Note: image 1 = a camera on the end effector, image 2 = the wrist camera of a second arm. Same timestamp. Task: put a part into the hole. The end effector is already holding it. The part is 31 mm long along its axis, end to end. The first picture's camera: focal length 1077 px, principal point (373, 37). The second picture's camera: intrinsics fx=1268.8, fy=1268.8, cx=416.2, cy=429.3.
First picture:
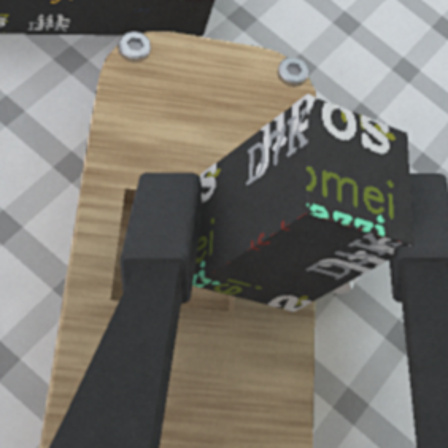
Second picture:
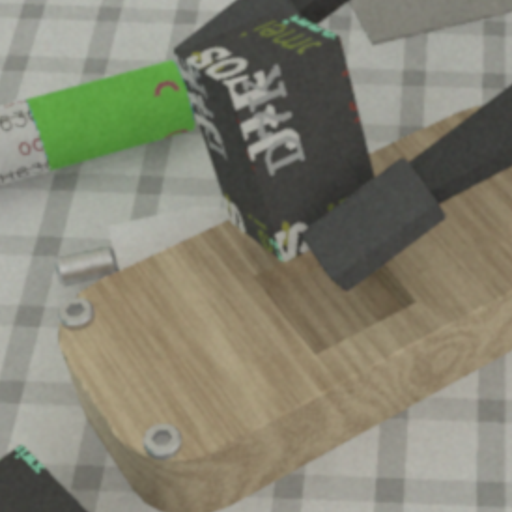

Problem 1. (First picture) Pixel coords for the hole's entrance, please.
(178, 249)

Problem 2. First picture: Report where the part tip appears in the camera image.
(245, 243)

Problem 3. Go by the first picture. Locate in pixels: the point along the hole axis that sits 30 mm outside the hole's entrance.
(211, 166)

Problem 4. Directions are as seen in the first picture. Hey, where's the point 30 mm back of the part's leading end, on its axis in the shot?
(357, 172)

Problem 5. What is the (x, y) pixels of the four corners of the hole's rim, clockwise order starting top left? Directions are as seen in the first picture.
(125, 188), (240, 202), (233, 312), (110, 300)

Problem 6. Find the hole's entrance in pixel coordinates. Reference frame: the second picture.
(334, 289)

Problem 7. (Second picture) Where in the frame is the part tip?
(306, 218)

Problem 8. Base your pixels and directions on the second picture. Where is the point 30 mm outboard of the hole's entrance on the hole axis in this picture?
(326, 160)

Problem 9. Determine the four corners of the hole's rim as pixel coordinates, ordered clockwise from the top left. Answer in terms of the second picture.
(252, 276), (352, 227), (417, 302), (315, 355)

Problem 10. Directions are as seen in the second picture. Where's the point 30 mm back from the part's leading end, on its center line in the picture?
(257, 50)

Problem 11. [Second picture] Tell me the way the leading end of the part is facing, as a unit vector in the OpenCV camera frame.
[0.20, 0.76, 0.62]

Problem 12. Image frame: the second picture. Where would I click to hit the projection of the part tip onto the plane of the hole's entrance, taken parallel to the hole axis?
(309, 249)

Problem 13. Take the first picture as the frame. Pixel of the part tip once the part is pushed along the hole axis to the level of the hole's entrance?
(236, 261)

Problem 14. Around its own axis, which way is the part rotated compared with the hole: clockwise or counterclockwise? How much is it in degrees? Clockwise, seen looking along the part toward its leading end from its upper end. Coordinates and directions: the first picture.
Counterclockwise, 1°

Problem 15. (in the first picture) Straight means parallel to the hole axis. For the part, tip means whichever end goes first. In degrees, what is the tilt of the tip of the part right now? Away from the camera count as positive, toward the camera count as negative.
-8°

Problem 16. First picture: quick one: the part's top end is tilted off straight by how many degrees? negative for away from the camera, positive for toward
-8°

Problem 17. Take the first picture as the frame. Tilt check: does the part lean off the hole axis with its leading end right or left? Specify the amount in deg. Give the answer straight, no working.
Left, 20°
